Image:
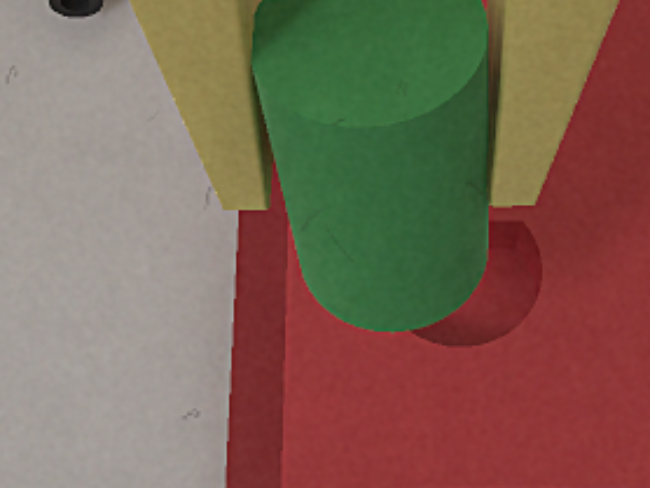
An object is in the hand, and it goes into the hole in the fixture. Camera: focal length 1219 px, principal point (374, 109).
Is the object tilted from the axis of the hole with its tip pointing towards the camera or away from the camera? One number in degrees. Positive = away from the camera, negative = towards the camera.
-6

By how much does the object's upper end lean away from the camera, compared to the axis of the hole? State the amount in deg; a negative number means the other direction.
6

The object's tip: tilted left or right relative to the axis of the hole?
right

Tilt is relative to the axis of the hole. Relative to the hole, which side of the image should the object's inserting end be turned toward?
Left

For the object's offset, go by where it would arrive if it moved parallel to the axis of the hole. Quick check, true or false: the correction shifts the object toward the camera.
False

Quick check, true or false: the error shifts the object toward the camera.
True

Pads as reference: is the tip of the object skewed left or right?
right

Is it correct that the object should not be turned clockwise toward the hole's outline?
No

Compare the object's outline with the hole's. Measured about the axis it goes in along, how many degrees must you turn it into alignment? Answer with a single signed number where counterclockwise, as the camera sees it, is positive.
-9 degrees
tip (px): (393, 246)
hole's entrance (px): (458, 266)
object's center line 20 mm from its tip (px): (381, 147)
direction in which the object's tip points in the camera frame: [0.07, 0.61, 0.79]
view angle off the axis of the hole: 24 degrees
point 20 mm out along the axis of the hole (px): (465, 202)
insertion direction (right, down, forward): [0.01, 0.51, 0.86]
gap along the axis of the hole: 26.7 mm
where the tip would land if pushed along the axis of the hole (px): (392, 328)
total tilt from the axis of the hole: 8 degrees
